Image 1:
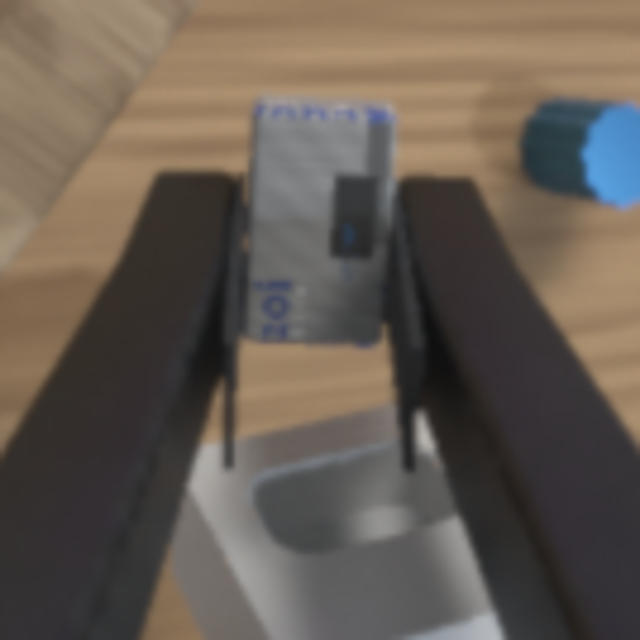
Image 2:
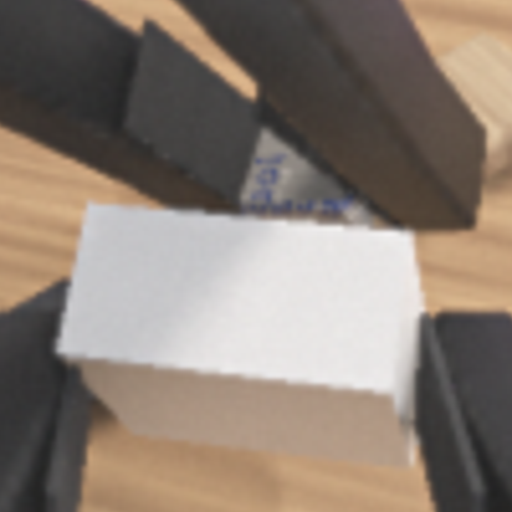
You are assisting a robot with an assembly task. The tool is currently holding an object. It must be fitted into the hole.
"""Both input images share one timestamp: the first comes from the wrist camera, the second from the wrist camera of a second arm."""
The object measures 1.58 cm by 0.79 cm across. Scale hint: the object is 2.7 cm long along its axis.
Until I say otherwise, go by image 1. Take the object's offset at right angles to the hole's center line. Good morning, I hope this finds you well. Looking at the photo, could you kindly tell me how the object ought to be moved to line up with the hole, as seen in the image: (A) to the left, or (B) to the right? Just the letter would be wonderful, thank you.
B

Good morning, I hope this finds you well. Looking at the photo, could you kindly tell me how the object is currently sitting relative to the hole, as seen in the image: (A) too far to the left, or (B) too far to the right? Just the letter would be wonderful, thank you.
A

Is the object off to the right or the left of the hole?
It's off to the left.

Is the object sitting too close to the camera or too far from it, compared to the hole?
Too far

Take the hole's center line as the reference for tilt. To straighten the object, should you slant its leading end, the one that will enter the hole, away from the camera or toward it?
away

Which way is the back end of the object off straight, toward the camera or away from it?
Away from the camera, by 10°.

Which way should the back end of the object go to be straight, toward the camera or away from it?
Toward the camera, by 10°.

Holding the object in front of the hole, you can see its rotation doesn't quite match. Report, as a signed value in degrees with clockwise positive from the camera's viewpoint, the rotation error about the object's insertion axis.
+22 degrees
